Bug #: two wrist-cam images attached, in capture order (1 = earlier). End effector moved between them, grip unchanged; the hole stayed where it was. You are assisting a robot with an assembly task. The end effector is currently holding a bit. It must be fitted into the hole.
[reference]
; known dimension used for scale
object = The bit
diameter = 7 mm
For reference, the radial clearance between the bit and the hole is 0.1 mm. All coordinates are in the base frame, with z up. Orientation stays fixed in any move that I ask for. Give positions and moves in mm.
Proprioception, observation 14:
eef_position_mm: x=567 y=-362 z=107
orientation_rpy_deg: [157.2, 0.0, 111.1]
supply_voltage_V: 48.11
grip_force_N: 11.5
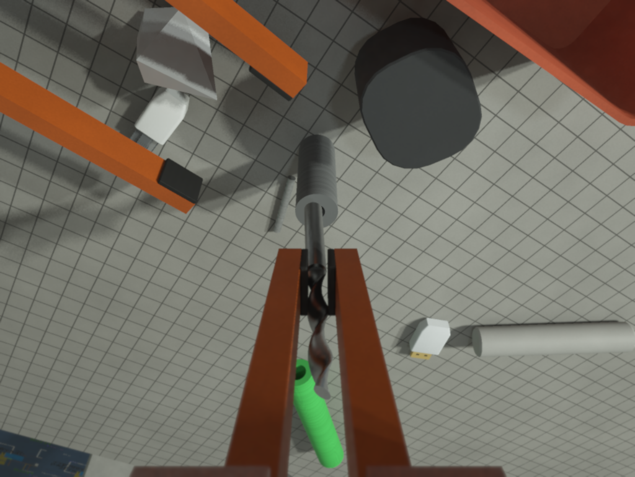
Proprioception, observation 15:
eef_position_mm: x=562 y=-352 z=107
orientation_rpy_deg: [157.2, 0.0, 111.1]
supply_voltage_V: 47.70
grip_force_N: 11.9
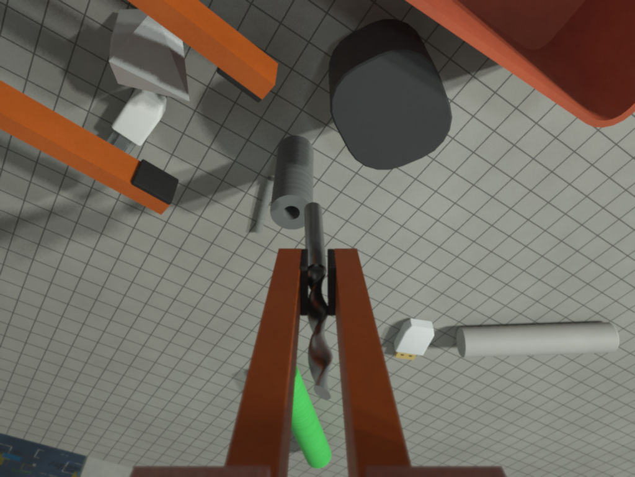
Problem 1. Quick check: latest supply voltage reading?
47.70 V
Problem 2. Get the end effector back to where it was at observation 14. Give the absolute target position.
x=567 y=-362 z=107
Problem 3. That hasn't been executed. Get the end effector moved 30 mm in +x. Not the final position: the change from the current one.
x=30 y=0 z=0
